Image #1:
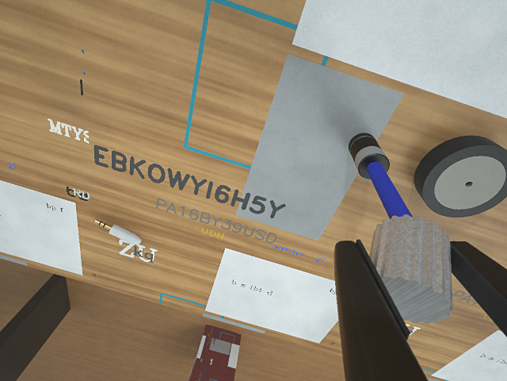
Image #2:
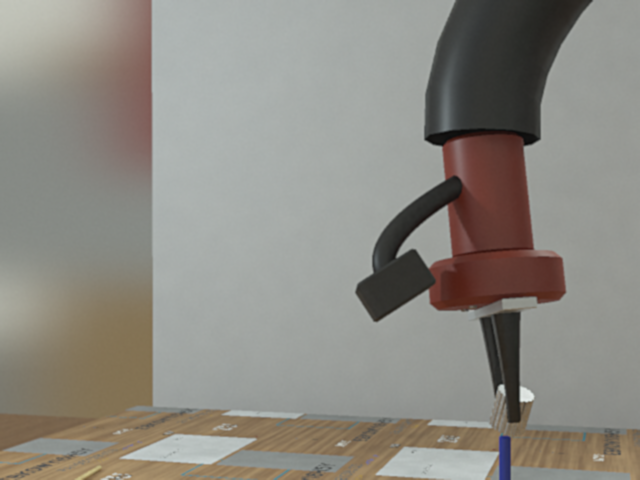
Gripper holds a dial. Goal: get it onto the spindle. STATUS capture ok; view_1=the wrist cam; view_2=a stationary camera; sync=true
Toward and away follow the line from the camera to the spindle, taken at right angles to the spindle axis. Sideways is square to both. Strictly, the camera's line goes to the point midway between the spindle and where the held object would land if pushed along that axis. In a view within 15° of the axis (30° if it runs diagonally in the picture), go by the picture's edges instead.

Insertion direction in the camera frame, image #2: [0.00, 1.00, -0.01]
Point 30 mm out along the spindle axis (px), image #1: (443, 298)
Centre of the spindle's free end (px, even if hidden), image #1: (404, 224)
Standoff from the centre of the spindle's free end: 5.8 mm
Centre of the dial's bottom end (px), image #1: (409, 238)
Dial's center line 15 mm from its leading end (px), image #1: (406, 275)
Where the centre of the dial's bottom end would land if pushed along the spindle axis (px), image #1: (403, 227)
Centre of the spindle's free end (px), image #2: (504, 436)
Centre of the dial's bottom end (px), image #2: (506, 426)
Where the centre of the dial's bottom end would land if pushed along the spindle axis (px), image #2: (506, 436)
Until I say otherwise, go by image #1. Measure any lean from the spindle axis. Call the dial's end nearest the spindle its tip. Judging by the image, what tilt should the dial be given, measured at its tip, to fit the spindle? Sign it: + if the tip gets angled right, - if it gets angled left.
-22°
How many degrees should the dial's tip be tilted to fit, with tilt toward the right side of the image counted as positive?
-22°
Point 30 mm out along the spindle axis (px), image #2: (504, 386)
